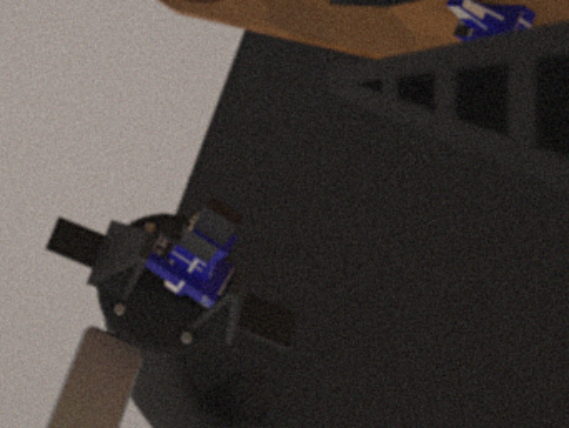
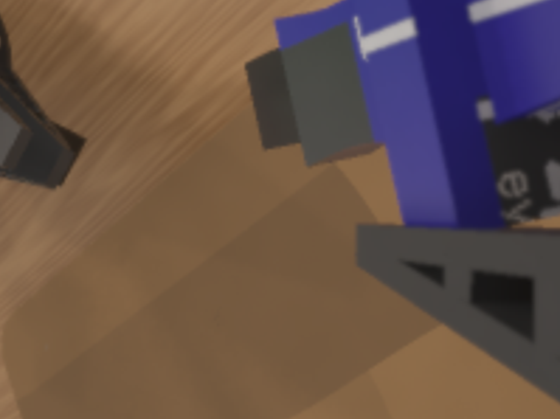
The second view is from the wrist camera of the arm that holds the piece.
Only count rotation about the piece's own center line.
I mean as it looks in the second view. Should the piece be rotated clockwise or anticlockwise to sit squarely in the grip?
clockwise
